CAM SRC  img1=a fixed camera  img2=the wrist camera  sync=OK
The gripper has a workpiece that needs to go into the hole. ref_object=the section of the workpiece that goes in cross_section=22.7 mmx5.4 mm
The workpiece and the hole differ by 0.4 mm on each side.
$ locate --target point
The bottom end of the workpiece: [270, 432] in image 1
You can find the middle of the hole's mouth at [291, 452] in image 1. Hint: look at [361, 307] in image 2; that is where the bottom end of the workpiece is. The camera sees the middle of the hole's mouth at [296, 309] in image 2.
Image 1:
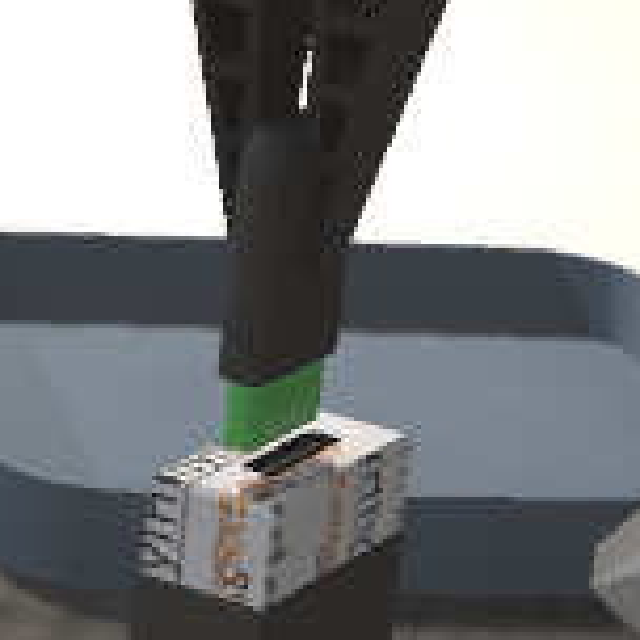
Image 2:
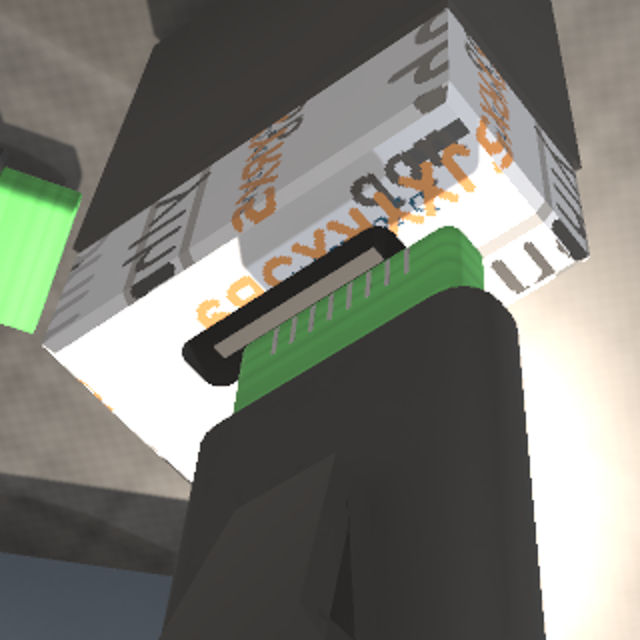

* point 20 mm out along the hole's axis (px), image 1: [306, 329]
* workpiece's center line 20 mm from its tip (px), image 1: [283, 307]
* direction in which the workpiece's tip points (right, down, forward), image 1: [-0.10, 0.96, 0.26]
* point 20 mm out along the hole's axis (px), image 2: [274, 460]
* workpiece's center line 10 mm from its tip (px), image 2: [355, 382]
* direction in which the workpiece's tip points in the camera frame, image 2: [-0.01, -0.50, 0.86]
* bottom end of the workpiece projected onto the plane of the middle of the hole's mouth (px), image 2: [363, 273]
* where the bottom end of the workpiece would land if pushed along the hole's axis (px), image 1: [266, 463]

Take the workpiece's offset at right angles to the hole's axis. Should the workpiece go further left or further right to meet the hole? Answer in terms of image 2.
left

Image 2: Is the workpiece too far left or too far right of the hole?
right

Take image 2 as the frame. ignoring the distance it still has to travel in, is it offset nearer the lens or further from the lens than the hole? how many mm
nearer the lens, 4.5 mm

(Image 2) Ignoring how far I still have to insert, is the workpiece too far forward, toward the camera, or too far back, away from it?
It's too far forward.

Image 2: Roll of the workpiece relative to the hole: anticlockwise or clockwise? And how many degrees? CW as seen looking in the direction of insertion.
0.0 degrees

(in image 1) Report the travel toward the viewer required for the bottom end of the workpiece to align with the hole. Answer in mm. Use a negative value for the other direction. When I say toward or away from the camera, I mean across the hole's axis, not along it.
-6.1

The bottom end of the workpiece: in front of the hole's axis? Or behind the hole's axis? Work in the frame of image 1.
in front
